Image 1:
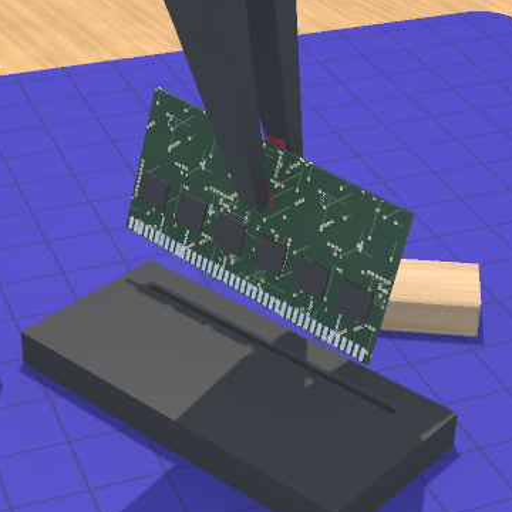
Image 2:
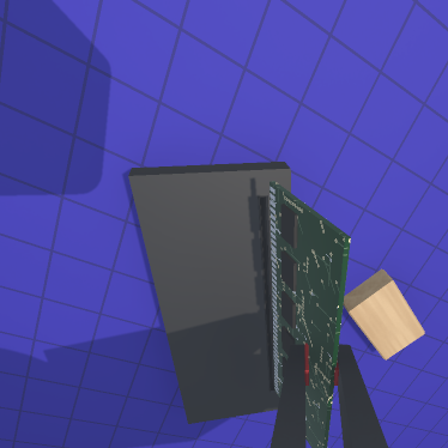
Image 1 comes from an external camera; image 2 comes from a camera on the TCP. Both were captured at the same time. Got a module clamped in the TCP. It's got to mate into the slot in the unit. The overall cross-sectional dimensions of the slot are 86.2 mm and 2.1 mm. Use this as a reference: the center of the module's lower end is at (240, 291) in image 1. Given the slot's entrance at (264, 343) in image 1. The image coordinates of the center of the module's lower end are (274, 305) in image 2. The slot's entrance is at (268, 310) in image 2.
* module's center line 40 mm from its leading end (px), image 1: (275, 153)
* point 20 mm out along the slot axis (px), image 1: (266, 280)
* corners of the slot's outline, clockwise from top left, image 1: (150, 287), (155, 284), (392, 405), (388, 409)
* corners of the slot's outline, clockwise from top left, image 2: (260, 203), (266, 202), (275, 388), (270, 389)
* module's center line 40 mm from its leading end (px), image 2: (330, 374)
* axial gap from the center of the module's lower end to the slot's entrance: 12 mm
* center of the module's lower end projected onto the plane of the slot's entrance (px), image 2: (268, 289)
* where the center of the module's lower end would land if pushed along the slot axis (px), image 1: (239, 329)

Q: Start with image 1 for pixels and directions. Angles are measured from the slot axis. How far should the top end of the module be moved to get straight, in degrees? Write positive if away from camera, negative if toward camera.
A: -9°

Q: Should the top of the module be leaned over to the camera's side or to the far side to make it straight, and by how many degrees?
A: To the camera's side, 9 degrees.

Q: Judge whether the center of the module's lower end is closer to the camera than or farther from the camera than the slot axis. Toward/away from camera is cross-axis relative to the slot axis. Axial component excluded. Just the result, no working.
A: farther

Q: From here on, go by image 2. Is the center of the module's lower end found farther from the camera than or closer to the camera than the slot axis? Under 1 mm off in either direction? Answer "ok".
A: closer

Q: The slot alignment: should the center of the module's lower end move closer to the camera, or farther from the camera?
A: farther
